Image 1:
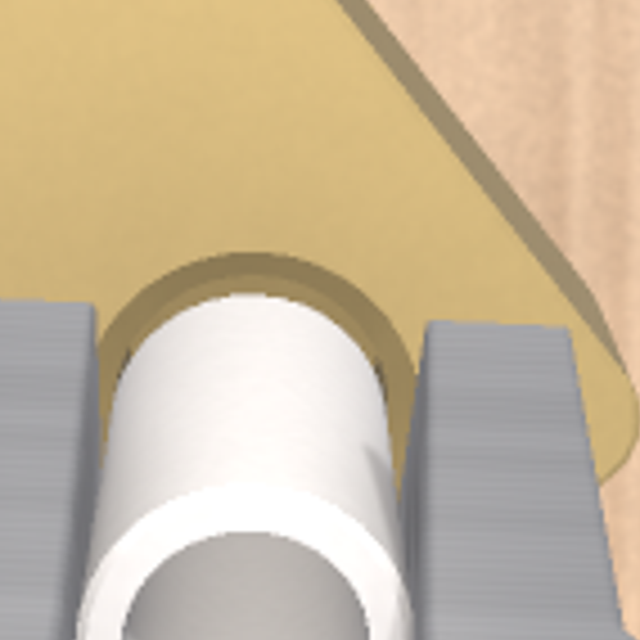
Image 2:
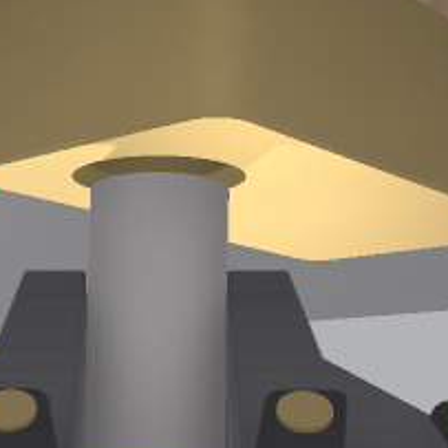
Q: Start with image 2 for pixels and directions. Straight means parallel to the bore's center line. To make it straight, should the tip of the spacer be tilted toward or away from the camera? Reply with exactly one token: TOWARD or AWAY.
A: TOWARD
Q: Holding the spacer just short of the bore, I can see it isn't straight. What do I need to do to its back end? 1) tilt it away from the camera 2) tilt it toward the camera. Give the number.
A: 1
